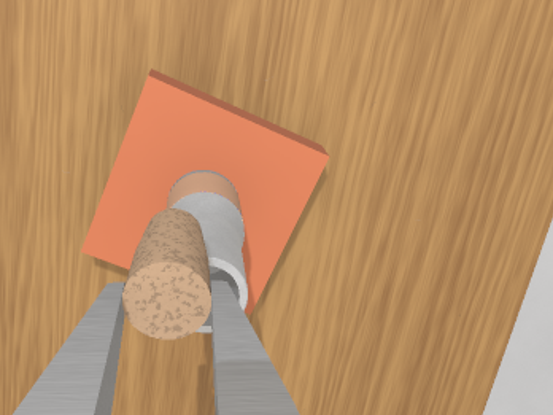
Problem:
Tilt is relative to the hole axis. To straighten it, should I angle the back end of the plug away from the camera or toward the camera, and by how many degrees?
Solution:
Toward the camera, 3 degrees
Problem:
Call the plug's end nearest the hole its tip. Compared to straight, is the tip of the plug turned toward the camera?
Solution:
Yes
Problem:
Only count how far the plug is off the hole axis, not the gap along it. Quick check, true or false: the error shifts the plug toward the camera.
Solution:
True
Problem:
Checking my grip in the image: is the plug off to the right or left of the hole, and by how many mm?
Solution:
Left, 10 mm
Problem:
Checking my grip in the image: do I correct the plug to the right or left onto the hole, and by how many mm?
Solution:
Right, 10 mm
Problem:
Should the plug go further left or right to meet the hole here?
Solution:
right
